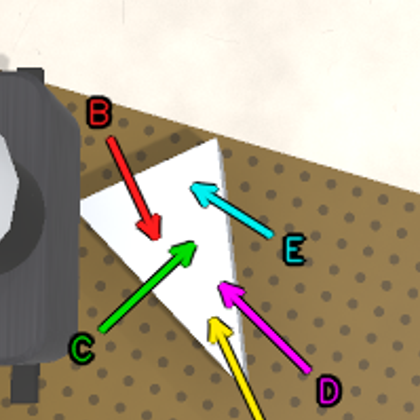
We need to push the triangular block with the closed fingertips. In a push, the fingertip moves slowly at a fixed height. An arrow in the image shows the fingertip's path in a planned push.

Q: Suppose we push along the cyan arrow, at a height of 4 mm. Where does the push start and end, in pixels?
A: From (269, 234) to (195, 187)

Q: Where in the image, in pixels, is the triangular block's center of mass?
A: (182, 248)

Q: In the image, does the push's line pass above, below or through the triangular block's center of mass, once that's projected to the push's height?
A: Above it

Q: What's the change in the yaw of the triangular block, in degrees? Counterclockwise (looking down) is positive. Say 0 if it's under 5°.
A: 17
